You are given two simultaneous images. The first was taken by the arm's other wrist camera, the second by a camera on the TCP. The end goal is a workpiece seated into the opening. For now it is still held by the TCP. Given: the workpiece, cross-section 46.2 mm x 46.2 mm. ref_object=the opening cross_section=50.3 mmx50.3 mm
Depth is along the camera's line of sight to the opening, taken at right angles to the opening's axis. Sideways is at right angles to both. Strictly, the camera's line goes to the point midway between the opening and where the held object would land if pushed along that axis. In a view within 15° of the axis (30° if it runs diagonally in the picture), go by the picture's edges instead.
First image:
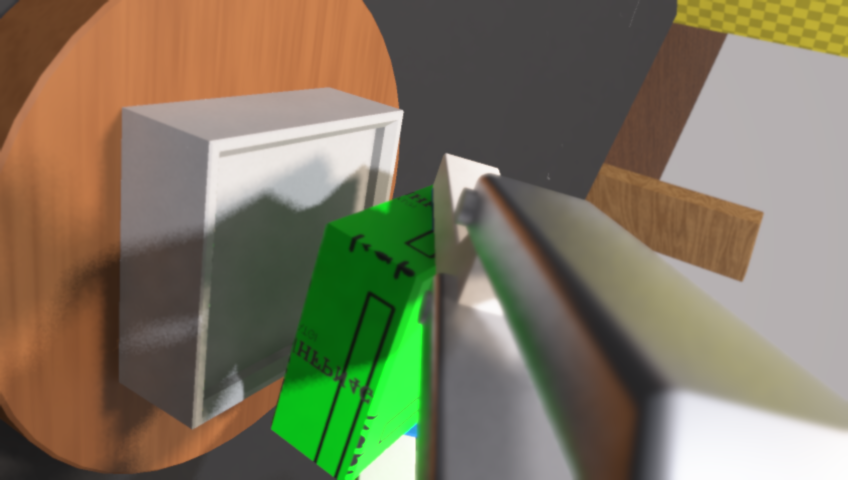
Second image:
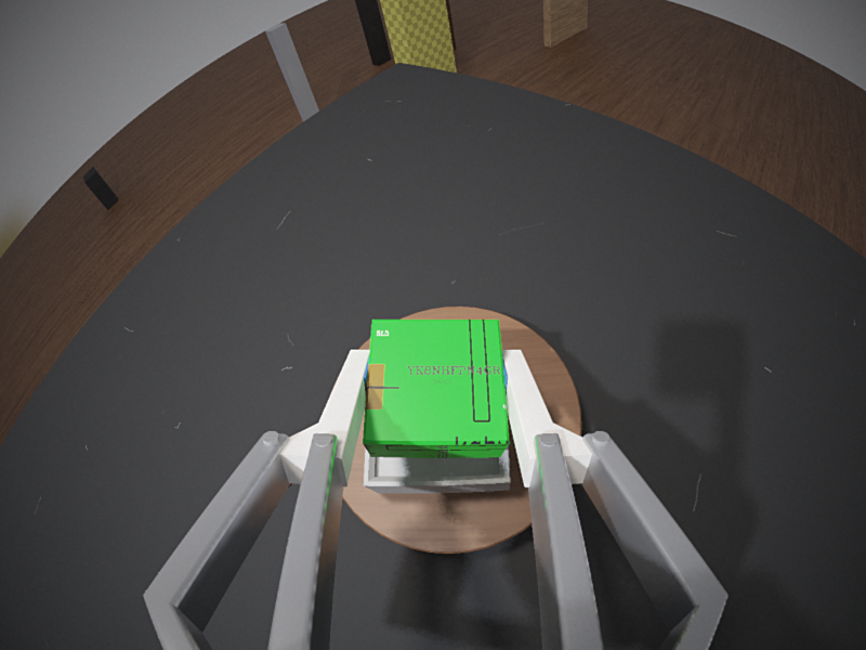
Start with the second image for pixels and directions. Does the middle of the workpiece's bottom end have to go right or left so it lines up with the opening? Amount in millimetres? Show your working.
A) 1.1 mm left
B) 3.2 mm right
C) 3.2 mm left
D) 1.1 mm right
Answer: Leading end at (435, 398), opening at (434, 415)
Gap along the axis ≈ 15.0 mm
Pushed straight in, it lands at (441, 411)
Its miss has a component of 7.7 px right
Scale that way ≈ 2.44 px/mm
Offset = 7.7 / 2.44 = 3.2 mm
Answer: C
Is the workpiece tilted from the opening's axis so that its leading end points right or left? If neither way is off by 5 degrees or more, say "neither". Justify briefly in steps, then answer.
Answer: Leading end at (435, 398)
20 mm back along its center line: (435, 376)
If it were straight, that would be at (426, 377)
The difference has a component of 8.8 px right
At about 3.0 px/mm, that's 8.8 / 3.0 = 2.9 mm
Its rear end leans asin(2.9 / 20) = 8° that way, so its leading end points left
Answer: left
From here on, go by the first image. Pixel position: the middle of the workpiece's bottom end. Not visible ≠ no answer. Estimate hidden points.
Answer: (367, 292)
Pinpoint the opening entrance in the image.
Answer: (308, 256)
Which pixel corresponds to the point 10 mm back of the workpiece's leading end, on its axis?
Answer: (405, 316)
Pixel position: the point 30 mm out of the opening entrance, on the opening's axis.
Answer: (426, 310)
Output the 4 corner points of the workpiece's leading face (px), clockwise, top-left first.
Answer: (325, 223), (451, 177), (395, 338), (271, 420)
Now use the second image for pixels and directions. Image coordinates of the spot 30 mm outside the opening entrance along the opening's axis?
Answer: (421, 388)
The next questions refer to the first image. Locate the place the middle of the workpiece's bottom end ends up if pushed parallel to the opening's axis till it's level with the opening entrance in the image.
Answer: (311, 266)
